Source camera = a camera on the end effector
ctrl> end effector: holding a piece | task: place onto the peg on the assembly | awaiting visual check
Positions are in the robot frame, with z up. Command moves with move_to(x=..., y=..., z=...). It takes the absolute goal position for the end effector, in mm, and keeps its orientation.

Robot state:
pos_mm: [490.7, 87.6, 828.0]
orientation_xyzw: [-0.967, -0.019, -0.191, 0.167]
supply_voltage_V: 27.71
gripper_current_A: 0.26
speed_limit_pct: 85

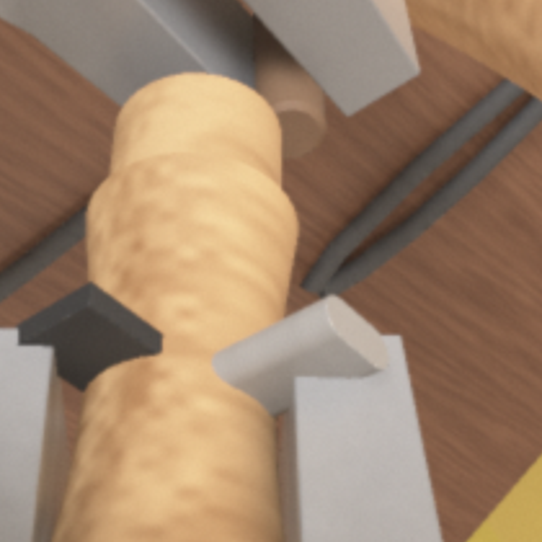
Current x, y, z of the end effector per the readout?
[490.7, 87.6, 828.0]

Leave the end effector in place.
move_to(x=490.7, y=87.6, z=828.0)

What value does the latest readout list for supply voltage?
27.71 V
